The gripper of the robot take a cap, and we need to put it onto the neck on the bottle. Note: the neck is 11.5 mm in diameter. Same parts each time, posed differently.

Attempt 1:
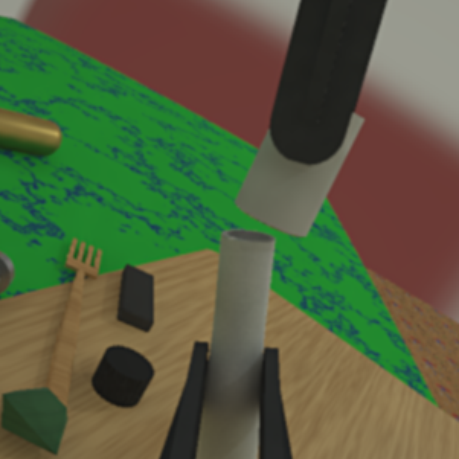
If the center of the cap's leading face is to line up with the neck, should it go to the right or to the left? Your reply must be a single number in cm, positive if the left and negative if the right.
0.4
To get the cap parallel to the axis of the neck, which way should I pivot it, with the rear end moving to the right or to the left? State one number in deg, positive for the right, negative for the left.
-19
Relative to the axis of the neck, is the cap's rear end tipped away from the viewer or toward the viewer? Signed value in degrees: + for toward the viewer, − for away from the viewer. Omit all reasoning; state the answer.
1
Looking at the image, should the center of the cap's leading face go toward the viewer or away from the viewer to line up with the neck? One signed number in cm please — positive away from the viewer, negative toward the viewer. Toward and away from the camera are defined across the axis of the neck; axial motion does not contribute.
0.2
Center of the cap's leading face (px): [270, 219]
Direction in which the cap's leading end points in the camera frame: [-0.43, 0.86, 0.29]

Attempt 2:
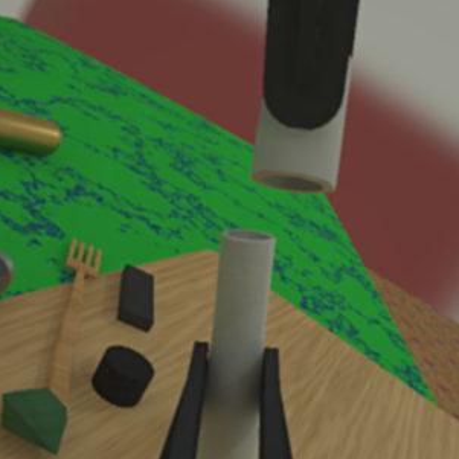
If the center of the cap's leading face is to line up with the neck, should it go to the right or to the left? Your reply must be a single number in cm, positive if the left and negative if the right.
0.8
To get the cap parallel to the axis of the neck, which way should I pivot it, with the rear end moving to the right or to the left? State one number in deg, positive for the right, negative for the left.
-2
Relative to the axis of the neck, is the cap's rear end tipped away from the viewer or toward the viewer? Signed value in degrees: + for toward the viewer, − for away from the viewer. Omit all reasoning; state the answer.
-18
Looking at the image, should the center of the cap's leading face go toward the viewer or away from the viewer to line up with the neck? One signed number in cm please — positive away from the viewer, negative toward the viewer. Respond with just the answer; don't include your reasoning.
1.0
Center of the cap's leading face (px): [292, 183]
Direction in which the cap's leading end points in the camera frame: [-0.15, 0.99, -0.02]

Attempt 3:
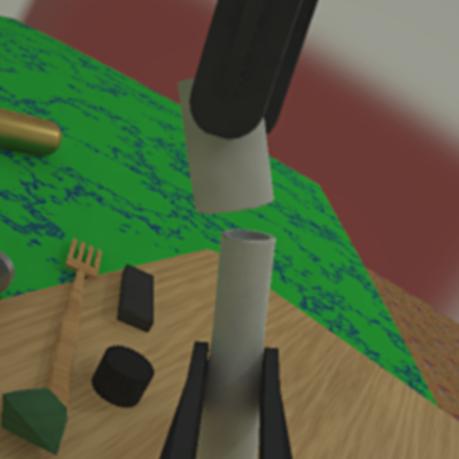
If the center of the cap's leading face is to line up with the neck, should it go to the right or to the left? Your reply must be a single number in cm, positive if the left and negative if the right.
-0.3
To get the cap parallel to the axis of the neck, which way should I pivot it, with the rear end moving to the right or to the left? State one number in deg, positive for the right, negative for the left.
13
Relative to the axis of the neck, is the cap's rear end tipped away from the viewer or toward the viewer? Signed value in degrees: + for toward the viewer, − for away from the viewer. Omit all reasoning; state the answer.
1
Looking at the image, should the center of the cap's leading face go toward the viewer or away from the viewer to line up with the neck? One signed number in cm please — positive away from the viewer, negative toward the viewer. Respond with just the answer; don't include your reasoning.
0.0
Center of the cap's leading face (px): [234, 205]
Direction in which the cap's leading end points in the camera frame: [0.12, 0.94, 0.31]

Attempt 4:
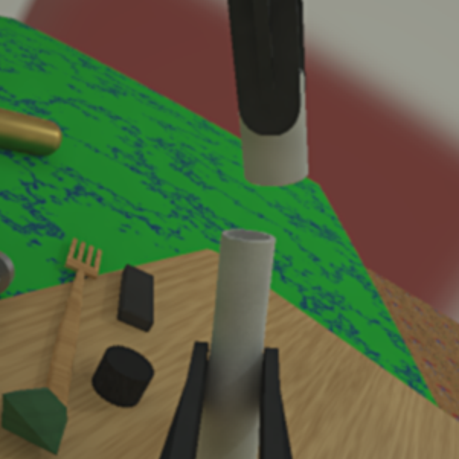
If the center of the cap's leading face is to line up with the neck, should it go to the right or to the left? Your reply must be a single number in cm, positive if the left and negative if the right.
0.5
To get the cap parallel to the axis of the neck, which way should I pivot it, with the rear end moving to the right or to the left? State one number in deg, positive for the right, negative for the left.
10
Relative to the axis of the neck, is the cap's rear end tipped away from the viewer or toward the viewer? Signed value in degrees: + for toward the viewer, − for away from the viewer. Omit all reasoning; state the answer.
16
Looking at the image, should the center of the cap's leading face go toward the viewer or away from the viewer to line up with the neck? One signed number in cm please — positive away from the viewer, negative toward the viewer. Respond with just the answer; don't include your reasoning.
-3.0
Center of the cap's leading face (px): [276, 174]
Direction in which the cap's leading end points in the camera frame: [0.06, 0.84, 0.54]

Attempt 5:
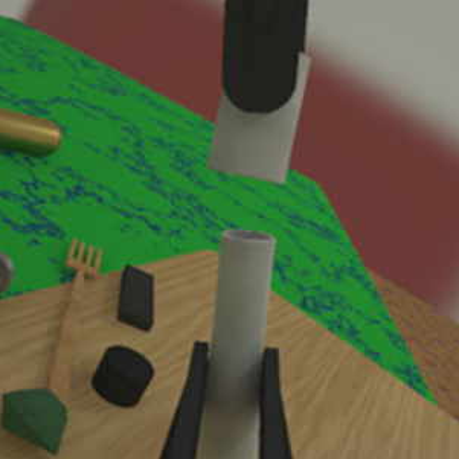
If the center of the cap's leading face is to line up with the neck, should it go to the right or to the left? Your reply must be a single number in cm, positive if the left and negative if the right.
-0.2
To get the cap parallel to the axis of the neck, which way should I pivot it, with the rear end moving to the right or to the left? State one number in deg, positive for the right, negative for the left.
-6
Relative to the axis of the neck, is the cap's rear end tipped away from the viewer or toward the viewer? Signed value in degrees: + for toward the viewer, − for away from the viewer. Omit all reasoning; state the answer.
-6
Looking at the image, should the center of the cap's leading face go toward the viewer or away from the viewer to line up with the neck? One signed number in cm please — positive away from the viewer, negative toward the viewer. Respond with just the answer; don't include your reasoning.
0.0
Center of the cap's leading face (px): [245, 176]
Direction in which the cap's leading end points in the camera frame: [-0.21, 0.96, 0.19]

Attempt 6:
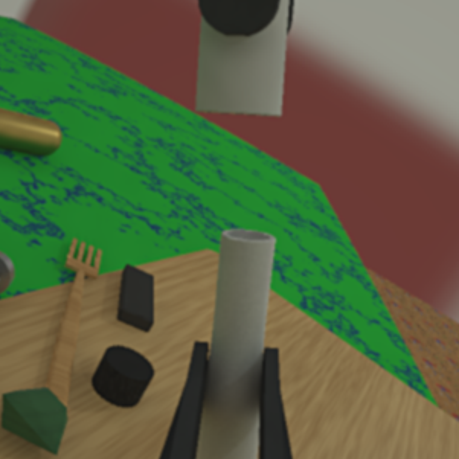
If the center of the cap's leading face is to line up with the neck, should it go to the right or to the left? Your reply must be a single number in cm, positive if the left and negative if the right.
-0.5
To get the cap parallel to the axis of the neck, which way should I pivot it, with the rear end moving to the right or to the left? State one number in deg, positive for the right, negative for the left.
3
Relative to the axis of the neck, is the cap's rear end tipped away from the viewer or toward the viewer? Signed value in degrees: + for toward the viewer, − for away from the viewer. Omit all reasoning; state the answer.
0
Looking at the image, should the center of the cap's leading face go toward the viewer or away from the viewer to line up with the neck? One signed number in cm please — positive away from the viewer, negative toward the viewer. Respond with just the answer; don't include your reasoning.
0.7
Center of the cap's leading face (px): [238, 113]
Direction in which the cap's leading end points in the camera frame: [-0.07, 0.95, 0.29]

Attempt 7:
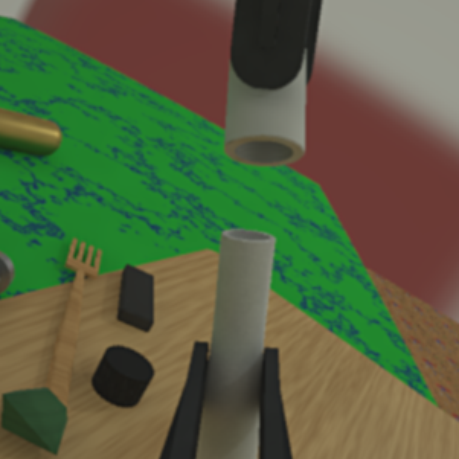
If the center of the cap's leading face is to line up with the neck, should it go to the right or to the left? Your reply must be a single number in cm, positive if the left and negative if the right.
0.1
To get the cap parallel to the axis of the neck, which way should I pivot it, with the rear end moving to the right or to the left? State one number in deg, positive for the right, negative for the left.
4
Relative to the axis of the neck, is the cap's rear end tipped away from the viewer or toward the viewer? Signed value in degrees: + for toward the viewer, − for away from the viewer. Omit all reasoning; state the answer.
-26
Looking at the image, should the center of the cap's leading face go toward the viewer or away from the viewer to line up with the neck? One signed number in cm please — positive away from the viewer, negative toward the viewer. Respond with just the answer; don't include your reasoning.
0.1
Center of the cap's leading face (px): [264, 152]
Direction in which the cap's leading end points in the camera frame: [-0.03, 0.99, -0.15]

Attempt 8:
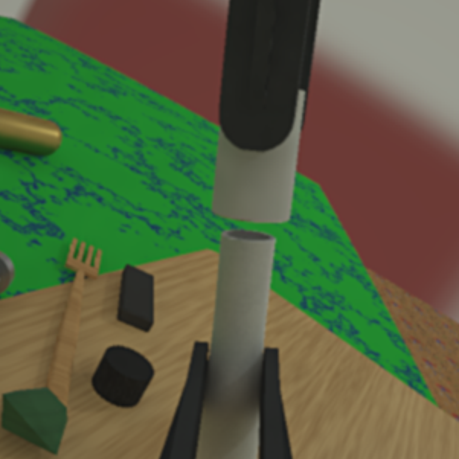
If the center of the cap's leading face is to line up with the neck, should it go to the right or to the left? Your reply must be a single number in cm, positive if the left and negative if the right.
0.0
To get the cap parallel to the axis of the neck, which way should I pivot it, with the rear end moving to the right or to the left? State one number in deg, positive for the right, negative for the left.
0
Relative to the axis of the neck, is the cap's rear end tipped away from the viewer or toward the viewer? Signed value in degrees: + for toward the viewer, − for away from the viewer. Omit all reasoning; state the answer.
0
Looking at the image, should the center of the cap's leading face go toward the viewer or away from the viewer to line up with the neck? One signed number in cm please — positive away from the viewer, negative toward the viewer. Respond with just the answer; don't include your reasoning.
0.0
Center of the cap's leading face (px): [250, 215]
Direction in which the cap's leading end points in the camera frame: [-0.11, 0.95, 0.29]
